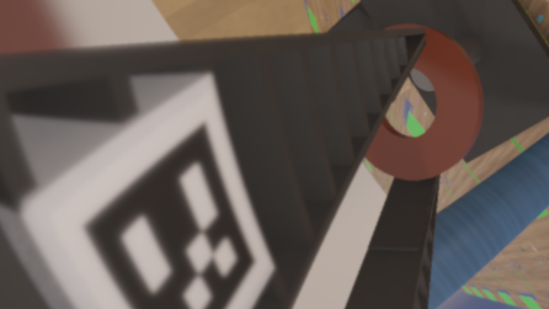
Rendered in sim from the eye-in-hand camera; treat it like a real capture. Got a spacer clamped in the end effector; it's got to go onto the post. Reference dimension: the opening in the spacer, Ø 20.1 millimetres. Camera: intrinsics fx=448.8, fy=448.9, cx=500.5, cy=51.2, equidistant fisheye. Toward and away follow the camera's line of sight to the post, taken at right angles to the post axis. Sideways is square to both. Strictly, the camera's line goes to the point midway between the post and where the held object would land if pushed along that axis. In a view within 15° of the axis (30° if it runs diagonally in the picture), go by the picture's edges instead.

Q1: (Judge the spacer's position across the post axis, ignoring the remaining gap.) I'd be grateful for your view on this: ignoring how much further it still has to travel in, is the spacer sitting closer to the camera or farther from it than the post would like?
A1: closer
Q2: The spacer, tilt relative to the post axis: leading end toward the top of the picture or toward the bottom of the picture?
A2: down
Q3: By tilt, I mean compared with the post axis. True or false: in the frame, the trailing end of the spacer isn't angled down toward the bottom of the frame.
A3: True
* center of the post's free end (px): (428, 72)
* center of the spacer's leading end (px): (411, 102)
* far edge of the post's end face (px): (413, 81)
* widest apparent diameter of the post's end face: 38 px
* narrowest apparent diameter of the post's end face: 34 px
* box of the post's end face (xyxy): [410, 53, 445, 90]
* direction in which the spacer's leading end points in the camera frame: [0.30, 0.04, 0.95]
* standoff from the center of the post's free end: 45.8 mm
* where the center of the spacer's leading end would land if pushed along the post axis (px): (457, 71)
